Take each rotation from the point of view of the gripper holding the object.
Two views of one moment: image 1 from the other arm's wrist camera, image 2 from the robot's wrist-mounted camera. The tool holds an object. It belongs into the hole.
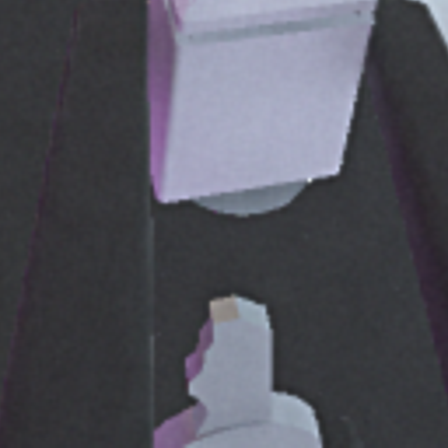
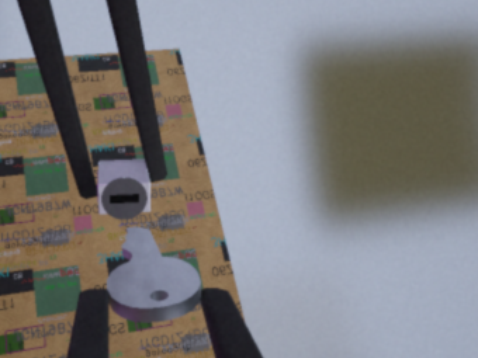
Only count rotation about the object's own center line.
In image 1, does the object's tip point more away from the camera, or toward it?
toward
